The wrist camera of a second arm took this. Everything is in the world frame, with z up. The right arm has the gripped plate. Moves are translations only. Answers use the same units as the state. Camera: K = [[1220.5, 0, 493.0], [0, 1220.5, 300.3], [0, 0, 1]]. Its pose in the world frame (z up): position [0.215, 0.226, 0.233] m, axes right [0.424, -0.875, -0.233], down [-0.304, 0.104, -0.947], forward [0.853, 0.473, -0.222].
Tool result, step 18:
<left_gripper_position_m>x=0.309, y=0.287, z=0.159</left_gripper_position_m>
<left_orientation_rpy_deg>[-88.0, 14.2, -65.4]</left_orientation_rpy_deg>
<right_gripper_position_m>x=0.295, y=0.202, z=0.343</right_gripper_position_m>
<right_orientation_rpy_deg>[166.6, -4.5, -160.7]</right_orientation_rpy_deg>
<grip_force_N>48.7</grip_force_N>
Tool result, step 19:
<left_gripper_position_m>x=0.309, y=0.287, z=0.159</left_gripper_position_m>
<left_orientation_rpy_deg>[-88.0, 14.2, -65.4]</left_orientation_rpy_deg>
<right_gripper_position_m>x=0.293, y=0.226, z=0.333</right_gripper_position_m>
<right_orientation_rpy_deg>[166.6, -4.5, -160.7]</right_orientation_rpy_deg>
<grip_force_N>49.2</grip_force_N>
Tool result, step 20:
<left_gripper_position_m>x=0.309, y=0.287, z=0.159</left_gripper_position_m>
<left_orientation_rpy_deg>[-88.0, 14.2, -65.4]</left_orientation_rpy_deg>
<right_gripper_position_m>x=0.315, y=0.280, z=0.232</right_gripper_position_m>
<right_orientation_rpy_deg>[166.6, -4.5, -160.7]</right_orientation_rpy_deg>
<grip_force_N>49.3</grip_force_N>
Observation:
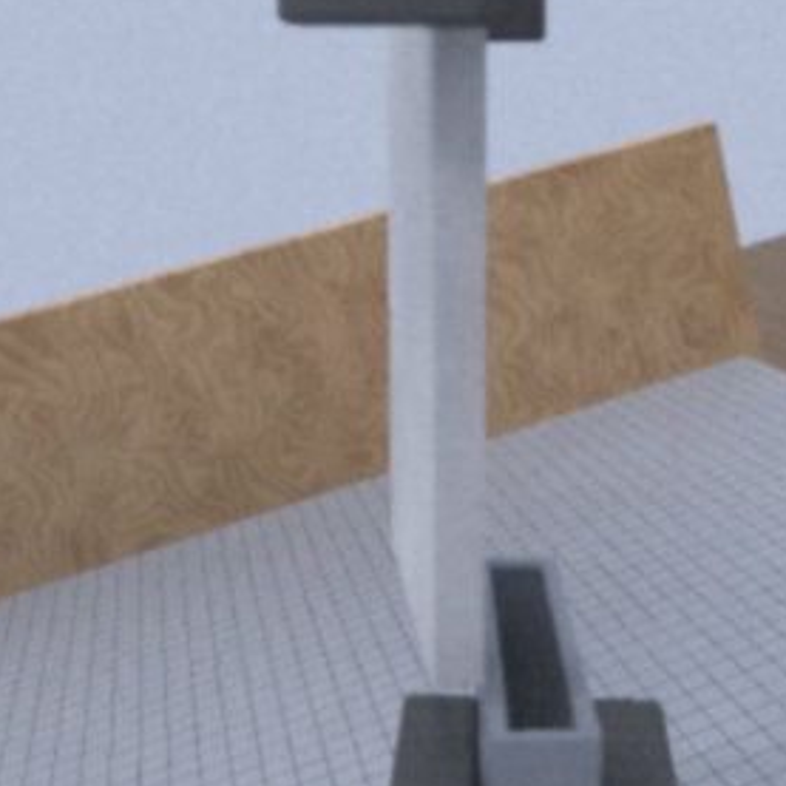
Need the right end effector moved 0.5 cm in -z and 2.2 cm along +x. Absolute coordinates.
x=0.337, y=0.280, z=0.227
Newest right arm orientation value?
[166.6, -4.5, -160.7]
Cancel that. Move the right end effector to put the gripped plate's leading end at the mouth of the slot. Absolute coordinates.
x=0.317, y=0.271, z=0.228
